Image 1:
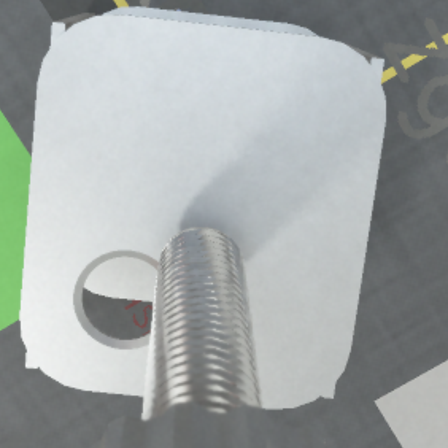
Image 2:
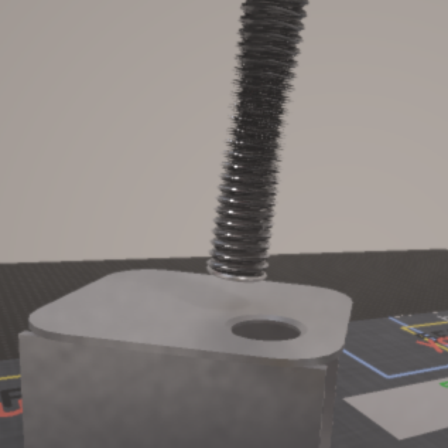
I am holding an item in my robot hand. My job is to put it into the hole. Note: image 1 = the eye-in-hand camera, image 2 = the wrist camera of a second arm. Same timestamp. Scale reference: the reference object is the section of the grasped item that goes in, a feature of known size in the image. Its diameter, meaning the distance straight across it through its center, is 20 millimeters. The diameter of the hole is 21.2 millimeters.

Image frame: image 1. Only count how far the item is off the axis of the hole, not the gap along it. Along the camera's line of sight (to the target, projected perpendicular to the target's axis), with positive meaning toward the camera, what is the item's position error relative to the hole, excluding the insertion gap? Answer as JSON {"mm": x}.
{"mm": 13.7}

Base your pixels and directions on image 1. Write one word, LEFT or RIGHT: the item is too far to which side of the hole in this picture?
RIGHT

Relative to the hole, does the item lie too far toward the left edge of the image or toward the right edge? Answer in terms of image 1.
It lies too far toward the right edge.

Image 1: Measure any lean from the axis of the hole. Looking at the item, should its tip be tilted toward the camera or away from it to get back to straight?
away

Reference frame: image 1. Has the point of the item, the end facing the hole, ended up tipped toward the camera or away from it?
Toward the camera
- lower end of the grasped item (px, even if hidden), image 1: (201, 265)
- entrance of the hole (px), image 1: (125, 300)
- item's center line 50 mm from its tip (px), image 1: (202, 368)
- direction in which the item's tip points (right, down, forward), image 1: [0.00, -0.30, 0.95]
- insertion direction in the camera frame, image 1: [-0.01, -0.21, 0.98]
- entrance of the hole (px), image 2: (266, 326)
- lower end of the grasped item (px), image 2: (236, 274)
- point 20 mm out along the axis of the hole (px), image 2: (270, 262)
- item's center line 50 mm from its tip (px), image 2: (258, 117)
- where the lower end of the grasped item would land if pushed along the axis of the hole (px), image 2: (234, 306)
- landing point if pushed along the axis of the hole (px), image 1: (200, 252)

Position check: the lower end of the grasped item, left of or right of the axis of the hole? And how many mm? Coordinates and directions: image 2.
left, 10.2 mm

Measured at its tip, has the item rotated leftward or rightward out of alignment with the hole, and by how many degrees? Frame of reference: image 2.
Leftward, 5.1°

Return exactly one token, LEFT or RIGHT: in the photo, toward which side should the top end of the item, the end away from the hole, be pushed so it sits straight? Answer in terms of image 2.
LEFT
